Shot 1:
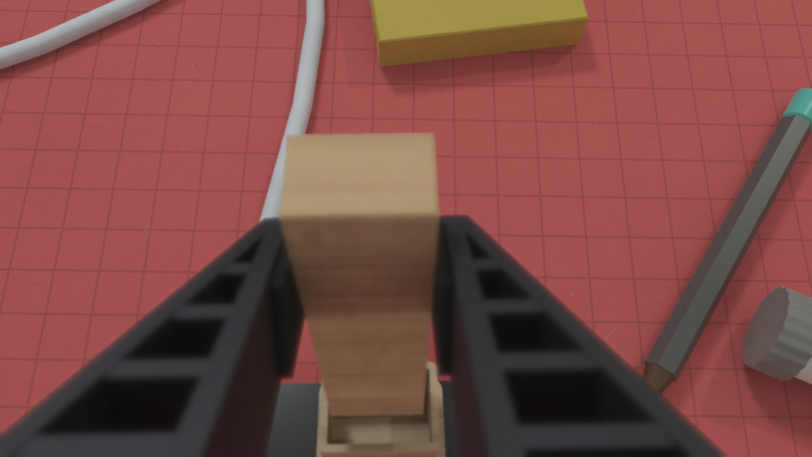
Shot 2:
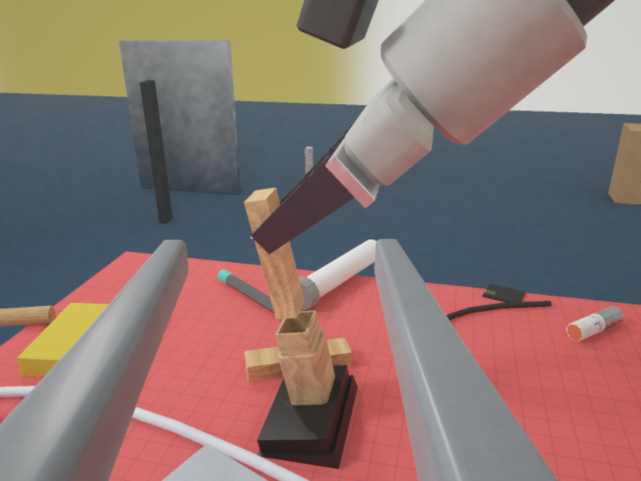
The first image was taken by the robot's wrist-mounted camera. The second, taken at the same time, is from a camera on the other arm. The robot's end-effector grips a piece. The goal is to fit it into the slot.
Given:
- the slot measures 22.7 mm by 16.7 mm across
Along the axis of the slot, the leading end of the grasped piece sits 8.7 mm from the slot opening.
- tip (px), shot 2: (290, 310)
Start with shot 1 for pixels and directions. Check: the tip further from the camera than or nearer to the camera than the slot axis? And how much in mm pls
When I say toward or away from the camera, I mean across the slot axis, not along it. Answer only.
1.4 mm further
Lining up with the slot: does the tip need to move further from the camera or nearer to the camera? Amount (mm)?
1.4 mm nearer
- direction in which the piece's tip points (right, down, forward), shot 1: [-0.01, 0.54, 0.84]
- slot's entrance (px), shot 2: (296, 322)
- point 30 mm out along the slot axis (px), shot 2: (284, 278)
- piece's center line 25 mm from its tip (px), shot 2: (281, 273)
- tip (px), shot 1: (377, 385)
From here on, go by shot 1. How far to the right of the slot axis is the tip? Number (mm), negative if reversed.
-0.2
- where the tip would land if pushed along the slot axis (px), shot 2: (293, 322)
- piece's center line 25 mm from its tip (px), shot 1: (373, 336)
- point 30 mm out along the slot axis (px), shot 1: (375, 351)
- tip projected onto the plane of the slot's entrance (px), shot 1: (378, 399)
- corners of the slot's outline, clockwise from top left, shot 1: (329, 370), (429, 368), (432, 442), (326, 444)
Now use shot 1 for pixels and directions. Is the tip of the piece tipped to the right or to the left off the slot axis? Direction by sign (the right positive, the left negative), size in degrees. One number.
0
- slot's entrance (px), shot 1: (379, 405)
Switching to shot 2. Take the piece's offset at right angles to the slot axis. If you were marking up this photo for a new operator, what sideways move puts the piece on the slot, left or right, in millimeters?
Right, 1.4 mm
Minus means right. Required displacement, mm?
-1.4 mm
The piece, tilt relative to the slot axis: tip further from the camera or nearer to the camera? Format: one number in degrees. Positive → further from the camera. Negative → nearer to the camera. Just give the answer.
0
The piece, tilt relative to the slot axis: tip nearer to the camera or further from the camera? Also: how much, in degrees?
0°
